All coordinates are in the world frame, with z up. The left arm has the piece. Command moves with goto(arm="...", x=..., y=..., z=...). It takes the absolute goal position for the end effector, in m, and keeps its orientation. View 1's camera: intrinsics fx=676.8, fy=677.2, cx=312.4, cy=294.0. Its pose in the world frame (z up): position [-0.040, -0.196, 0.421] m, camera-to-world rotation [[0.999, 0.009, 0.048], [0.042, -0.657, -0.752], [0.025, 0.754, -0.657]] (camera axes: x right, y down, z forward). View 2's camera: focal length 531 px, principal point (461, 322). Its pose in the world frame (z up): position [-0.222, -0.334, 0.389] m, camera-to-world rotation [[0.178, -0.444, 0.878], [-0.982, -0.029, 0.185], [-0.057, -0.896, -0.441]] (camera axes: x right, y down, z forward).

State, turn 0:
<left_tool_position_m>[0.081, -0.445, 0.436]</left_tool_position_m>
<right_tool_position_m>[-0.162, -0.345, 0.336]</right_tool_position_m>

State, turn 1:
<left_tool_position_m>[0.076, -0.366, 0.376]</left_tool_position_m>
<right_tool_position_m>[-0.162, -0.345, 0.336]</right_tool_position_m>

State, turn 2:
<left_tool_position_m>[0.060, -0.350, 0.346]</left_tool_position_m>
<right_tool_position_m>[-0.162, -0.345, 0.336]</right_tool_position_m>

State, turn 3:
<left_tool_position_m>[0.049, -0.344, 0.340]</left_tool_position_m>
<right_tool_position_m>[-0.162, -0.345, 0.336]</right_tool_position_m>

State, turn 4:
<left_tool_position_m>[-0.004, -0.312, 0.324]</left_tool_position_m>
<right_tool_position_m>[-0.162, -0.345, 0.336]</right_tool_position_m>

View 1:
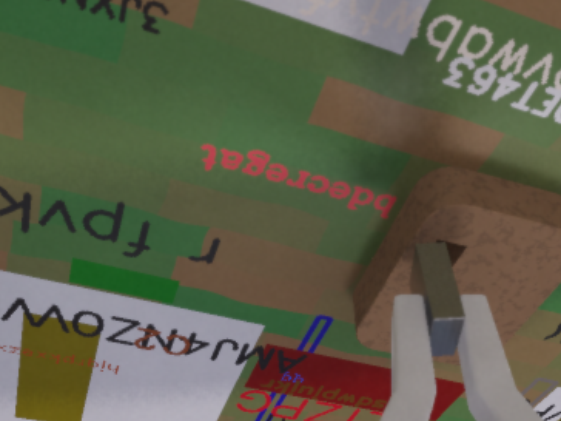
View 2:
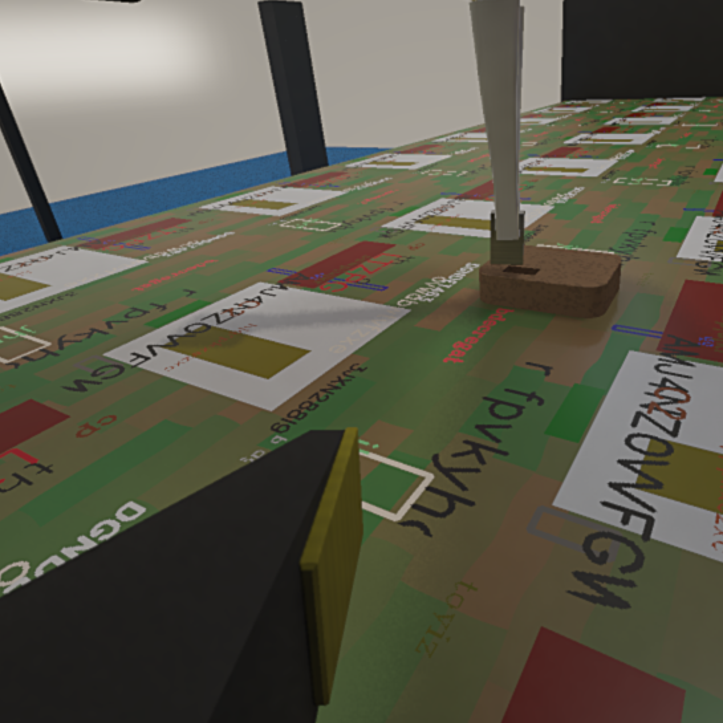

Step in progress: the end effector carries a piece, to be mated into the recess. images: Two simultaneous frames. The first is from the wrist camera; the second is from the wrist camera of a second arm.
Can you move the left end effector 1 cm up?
goto(arm="left", x=-0.004, y=-0.312, z=0.334)

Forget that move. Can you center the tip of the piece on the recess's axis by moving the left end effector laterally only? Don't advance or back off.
goto(arm="left", x=0.001, y=-0.318, z=0.324)
